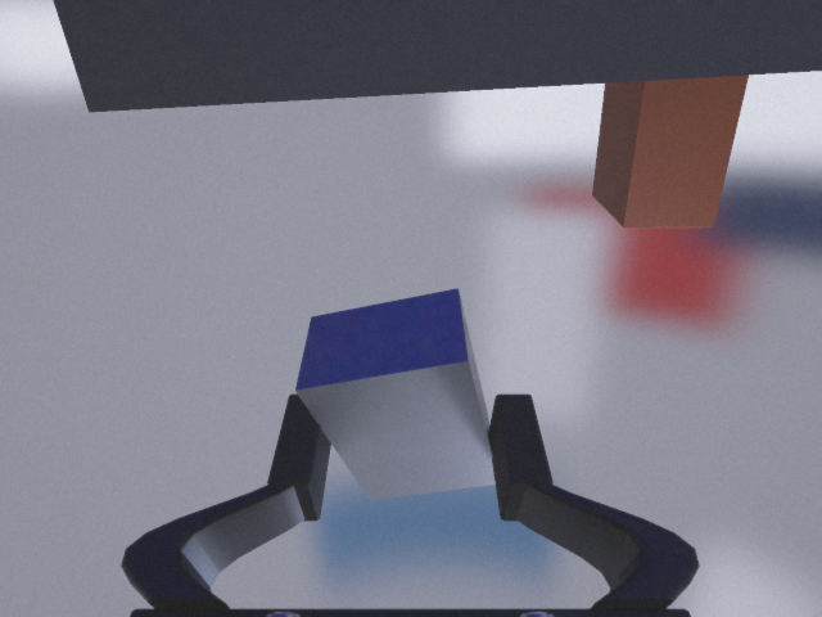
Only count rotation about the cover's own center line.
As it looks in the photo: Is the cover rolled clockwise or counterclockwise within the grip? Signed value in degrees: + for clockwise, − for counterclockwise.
-14
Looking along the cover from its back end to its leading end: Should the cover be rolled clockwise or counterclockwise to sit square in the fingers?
Clockwise
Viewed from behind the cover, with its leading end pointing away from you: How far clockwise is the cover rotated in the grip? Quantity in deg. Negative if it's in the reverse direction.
-14
